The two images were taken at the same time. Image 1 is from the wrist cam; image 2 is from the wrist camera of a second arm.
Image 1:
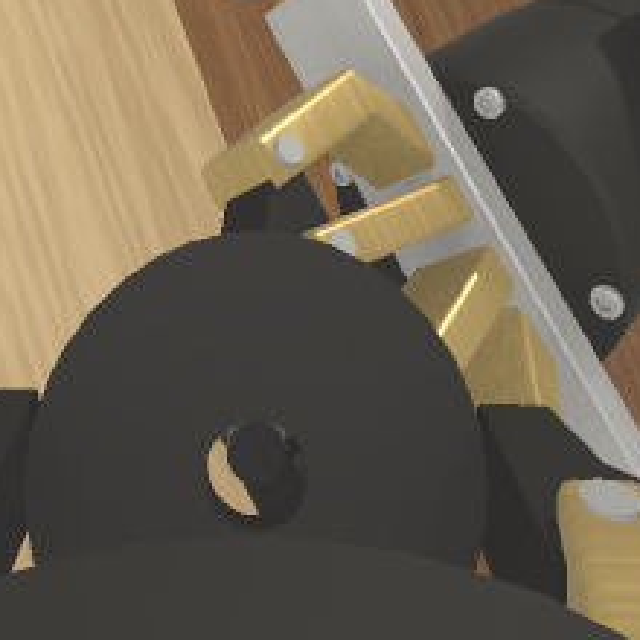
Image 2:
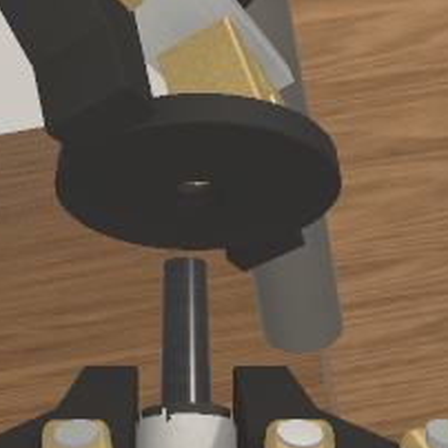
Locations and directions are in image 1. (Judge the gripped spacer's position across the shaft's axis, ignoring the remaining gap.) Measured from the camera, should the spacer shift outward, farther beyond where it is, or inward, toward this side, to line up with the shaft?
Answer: Outward
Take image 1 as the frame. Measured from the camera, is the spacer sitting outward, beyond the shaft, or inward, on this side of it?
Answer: Inward
